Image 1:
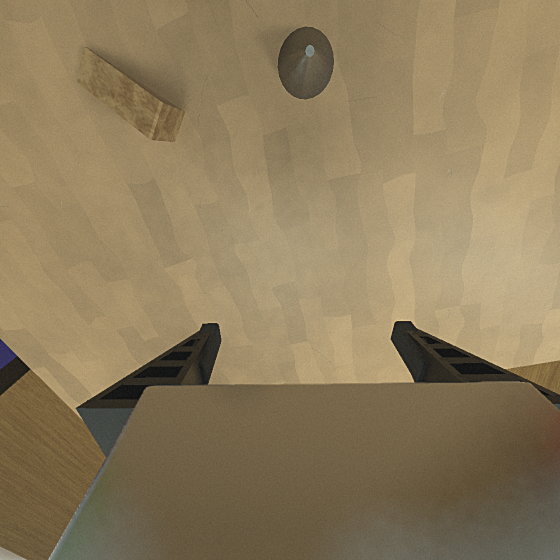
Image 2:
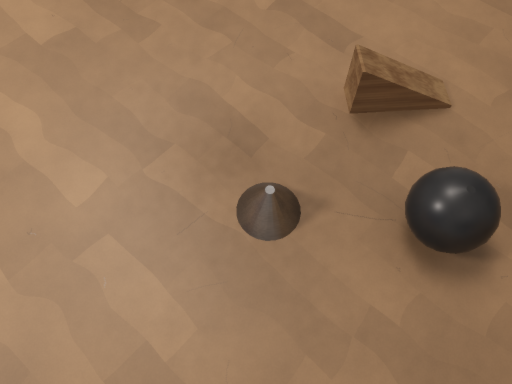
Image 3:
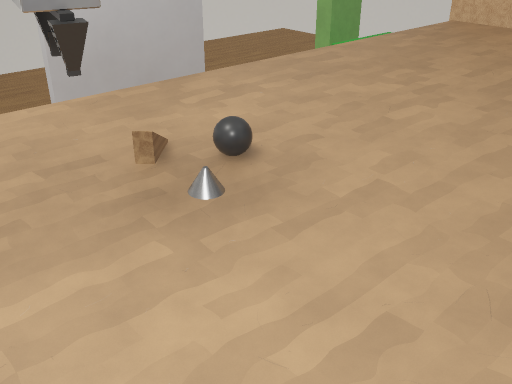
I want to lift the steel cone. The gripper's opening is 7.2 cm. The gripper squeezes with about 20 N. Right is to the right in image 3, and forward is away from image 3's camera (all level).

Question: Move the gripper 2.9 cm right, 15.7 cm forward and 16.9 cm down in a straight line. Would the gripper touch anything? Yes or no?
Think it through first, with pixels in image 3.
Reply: Path of the gripper's tip: [65, 64] to [148, 166]
Height above the table: 14.8 cm to -2.1 cm
After 20.4 cm, a finger hits the table at [154, 168].
Answer: Yes
